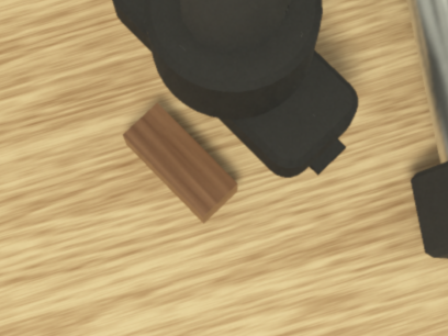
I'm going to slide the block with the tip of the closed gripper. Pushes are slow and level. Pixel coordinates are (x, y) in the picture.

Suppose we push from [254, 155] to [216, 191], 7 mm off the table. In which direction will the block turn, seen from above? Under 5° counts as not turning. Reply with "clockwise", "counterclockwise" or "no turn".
clockwise
